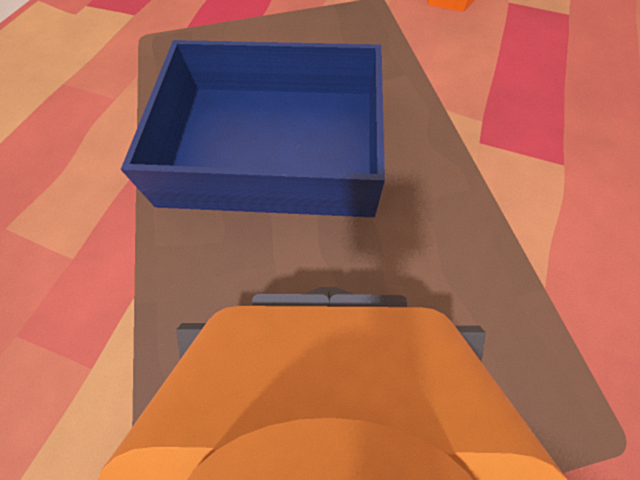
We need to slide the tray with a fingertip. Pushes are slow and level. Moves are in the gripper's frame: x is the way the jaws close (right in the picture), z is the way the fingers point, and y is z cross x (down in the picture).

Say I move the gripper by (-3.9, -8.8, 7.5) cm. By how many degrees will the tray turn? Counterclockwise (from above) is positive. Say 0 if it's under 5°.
0

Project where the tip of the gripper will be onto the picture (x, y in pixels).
(271, 135)

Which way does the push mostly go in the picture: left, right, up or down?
up
